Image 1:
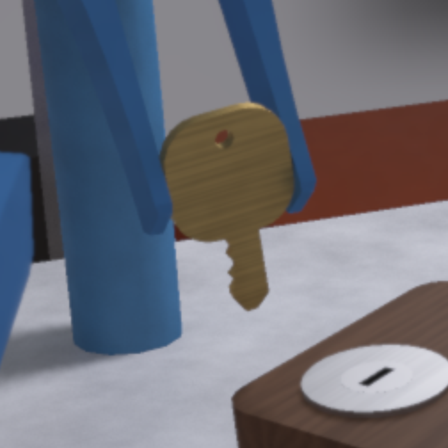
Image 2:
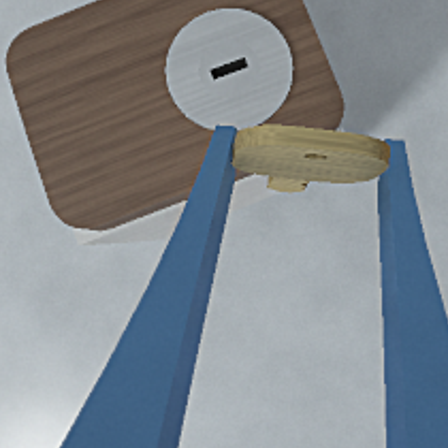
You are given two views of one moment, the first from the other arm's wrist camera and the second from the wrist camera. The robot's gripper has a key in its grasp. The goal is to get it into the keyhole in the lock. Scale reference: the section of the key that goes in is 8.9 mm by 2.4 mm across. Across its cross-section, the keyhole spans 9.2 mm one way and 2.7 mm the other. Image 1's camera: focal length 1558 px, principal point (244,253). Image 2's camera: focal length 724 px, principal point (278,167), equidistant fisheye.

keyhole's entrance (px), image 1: (376,376)
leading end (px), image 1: (250,307)
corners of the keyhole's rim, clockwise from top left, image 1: (357,384), (385,366), (395,369), (368,386)
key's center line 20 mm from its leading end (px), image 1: (236,225)
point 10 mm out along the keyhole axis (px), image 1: (372,332)
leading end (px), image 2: (285,186)
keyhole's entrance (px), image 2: (229,68)
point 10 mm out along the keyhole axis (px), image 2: (228,57)
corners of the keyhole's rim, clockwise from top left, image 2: (209,70), (244,57), (248,67), (213,80)
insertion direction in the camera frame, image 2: [-0.05, 0.11, 0.99]
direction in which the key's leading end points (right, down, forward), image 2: [-0.12, 0.19, 0.97]
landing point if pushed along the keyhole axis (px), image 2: (283,190)
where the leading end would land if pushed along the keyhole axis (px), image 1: (256,348)

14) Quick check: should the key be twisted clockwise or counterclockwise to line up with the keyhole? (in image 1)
counterclockwise

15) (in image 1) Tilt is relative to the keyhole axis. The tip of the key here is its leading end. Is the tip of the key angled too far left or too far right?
Too far right

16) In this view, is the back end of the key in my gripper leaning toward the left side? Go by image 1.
Yes

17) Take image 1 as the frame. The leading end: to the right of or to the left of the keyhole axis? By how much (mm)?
24.8 mm left

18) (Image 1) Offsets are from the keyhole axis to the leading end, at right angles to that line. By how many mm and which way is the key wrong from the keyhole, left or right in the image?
24.8 mm left

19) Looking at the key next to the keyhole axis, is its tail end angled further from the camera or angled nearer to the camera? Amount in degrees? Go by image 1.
6 degrees nearer

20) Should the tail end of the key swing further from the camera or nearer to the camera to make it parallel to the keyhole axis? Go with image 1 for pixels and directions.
further

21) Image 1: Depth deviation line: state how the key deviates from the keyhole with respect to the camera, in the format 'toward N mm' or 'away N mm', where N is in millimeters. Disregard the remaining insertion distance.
away 21.2 mm

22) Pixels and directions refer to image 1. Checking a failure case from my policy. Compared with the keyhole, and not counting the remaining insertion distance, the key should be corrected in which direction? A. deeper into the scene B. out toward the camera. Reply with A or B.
B

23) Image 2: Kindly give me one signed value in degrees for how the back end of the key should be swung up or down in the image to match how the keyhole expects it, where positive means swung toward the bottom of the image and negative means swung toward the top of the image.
+5°
